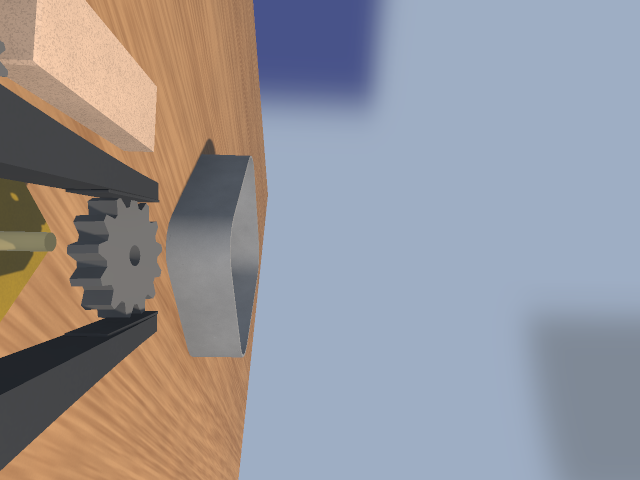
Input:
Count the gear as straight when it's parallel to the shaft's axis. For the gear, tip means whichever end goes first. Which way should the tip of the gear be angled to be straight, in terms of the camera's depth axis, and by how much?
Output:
Toward the camera, 6°
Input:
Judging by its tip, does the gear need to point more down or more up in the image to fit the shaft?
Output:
up
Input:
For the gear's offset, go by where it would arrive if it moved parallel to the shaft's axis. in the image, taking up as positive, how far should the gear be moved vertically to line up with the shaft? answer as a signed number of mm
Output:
+3.9 mm
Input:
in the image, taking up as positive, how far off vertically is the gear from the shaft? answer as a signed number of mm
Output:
-3.9 mm
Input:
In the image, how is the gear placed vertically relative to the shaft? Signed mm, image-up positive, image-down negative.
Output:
-3.9 mm
